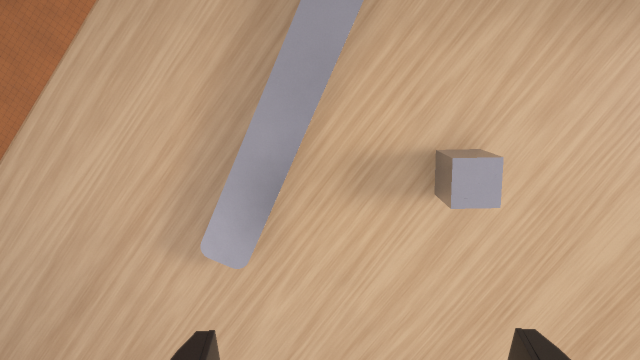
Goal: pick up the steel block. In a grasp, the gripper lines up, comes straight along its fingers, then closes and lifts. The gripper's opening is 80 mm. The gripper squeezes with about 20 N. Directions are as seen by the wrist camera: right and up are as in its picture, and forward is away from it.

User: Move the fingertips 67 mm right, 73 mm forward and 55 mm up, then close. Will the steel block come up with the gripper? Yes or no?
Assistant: Yes

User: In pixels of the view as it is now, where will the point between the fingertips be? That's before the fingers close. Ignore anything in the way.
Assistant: (496, 159)

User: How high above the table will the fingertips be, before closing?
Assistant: 8 mm

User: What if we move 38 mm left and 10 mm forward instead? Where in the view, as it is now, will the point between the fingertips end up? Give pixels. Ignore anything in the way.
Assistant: (234, 332)

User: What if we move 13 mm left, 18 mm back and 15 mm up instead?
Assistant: (317, 309)

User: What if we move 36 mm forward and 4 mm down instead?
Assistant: (353, 318)

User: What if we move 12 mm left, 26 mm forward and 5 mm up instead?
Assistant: (319, 301)

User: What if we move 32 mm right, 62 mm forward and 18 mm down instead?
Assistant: (425, 331)

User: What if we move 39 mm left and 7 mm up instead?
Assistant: (219, 319)
